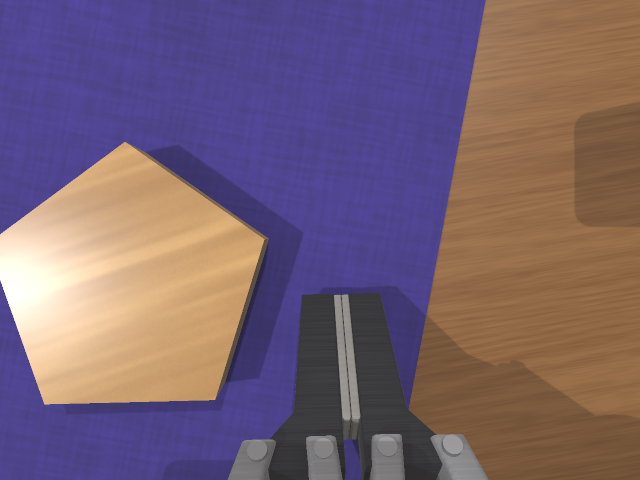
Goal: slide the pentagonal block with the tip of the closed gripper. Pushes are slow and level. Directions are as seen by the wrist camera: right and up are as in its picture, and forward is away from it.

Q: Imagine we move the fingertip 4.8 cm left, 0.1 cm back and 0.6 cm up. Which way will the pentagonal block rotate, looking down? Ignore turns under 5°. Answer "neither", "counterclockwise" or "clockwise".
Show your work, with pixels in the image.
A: The push goes from (340, 306) to (189, 288).
In the image, it goes mostly left.
The center of mass is at (138, 283).
The push's line passes through the center of mass.
Pushing left, through the center of mass, slides it with almost no turn.
Answer: neither

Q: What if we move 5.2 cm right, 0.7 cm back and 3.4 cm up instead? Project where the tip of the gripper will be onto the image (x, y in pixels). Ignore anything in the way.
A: (511, 197)
